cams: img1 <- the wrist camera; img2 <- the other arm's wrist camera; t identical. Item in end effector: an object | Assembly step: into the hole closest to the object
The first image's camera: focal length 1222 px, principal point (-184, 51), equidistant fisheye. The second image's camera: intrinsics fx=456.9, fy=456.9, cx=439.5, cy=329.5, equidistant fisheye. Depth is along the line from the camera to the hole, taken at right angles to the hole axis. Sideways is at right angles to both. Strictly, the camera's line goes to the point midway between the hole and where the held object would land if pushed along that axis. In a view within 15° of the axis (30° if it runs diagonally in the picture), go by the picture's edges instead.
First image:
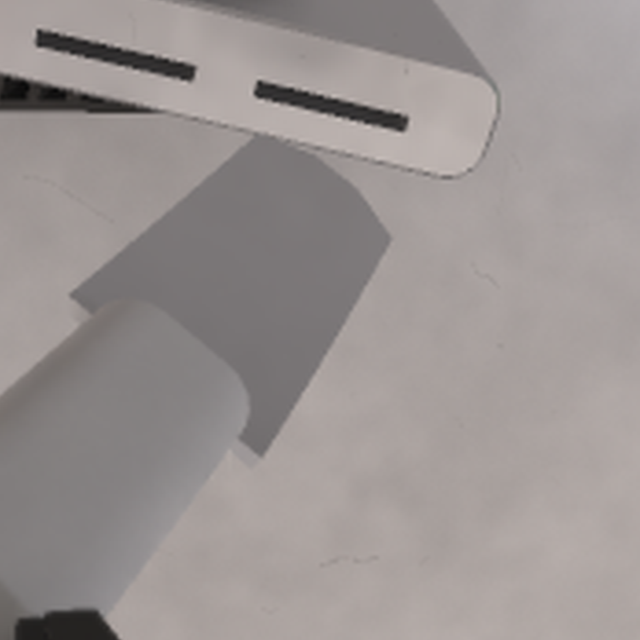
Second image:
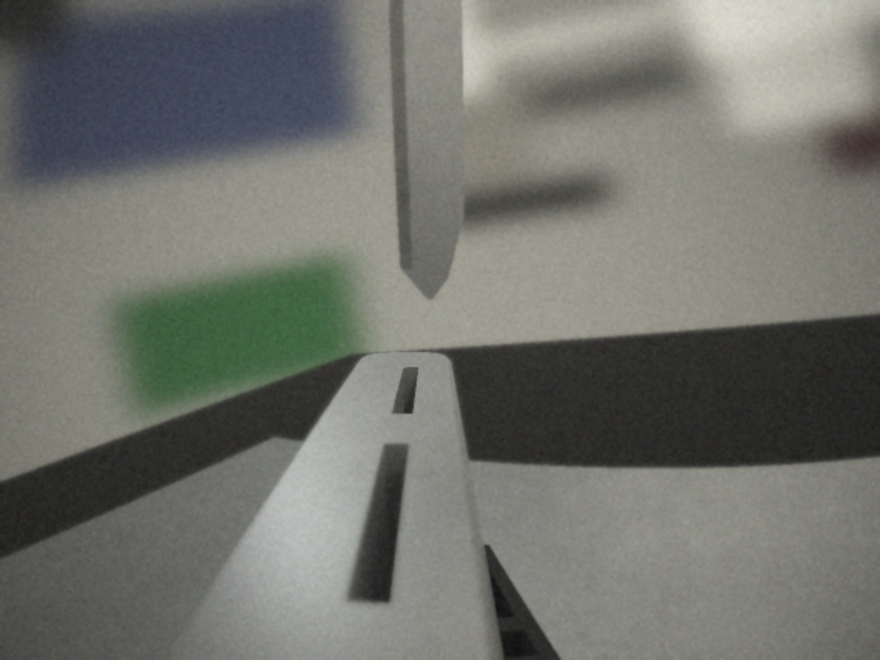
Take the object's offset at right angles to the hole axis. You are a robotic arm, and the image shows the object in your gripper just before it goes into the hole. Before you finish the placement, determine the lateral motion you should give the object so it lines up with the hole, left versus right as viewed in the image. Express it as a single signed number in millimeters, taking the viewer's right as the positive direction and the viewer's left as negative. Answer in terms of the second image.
-5.0 mm
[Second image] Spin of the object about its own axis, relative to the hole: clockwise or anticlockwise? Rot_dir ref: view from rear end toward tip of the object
Clockwise
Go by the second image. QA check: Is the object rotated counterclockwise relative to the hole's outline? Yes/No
No
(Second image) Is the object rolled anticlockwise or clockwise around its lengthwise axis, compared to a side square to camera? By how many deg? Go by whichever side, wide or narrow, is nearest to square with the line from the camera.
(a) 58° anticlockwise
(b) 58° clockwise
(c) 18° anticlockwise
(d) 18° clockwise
d
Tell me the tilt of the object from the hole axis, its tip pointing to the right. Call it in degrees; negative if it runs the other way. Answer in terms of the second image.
2
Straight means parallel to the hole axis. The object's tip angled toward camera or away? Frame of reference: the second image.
away
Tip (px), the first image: (334, 174)
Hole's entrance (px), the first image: (332, 106)
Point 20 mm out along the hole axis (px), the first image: (348, 155)
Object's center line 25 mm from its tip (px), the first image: (291, 227)
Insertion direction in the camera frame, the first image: [0.28, -0.30, 0.91]
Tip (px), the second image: (438, 288)
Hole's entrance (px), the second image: (407, 386)
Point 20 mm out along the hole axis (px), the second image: (405, 258)
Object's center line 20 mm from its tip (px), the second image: (435, 156)
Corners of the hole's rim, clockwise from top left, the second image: (403, 367), (418, 367), (412, 413), (391, 413)
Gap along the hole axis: 15.5 mm
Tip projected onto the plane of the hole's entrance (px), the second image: (438, 386)
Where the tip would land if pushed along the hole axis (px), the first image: (323, 135)
